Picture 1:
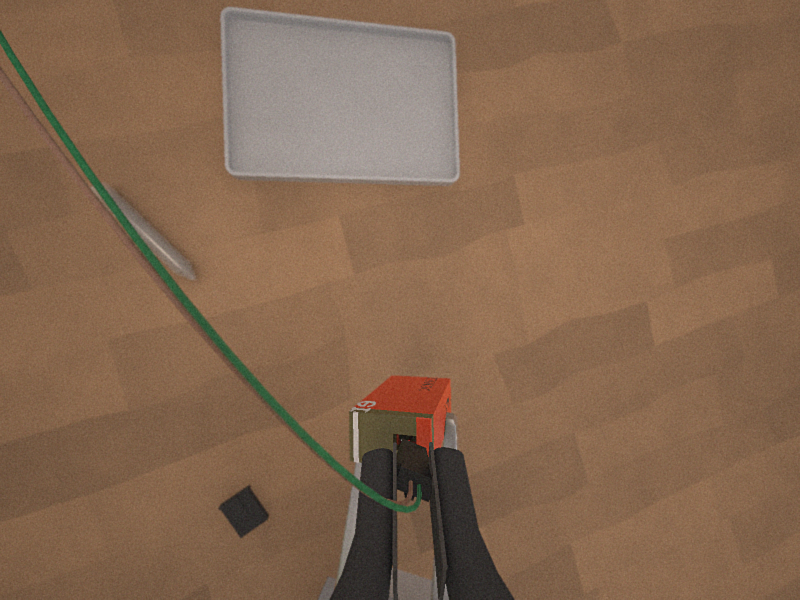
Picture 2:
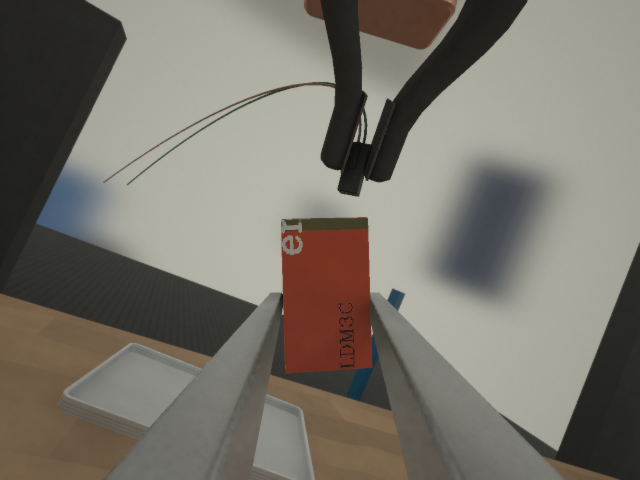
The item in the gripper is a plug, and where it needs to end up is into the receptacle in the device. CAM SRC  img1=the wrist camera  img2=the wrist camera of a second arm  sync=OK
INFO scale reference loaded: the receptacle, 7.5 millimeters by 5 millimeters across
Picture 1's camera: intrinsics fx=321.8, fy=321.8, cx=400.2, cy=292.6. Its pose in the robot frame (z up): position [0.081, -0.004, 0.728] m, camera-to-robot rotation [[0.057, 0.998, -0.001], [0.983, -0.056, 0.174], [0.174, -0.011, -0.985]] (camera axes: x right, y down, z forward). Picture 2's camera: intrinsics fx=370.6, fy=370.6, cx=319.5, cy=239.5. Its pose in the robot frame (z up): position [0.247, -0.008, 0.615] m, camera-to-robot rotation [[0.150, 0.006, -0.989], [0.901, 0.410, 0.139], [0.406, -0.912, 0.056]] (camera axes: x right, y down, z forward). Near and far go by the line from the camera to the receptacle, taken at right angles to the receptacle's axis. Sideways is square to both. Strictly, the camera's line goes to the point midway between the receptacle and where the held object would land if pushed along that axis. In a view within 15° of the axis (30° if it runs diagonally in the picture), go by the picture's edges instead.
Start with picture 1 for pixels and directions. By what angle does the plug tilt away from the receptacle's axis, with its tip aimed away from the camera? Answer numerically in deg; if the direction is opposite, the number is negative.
11
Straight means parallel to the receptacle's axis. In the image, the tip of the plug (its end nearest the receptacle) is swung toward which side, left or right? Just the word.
left
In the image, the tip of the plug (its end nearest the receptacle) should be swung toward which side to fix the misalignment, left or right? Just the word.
right
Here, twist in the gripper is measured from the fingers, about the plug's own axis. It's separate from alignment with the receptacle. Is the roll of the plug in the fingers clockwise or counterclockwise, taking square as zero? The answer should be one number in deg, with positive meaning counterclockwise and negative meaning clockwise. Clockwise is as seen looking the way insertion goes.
-23
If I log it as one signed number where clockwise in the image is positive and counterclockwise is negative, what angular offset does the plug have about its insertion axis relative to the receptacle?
23°
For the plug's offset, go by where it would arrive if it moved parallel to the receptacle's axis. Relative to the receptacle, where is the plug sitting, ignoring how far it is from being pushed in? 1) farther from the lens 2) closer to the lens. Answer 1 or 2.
2
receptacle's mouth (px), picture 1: (404, 443)
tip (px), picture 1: (411, 450)
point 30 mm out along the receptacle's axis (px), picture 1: (368, 505)
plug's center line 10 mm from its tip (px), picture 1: (413, 468)
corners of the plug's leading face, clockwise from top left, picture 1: (402, 437), (426, 447), (420, 463), (396, 453)
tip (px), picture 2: (348, 193)
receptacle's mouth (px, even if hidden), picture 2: (337, 219)
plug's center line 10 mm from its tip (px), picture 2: (355, 165)
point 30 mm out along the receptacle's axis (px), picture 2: (334, 128)
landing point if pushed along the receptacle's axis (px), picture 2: (348, 219)
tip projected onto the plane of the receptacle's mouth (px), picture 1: (418, 436)
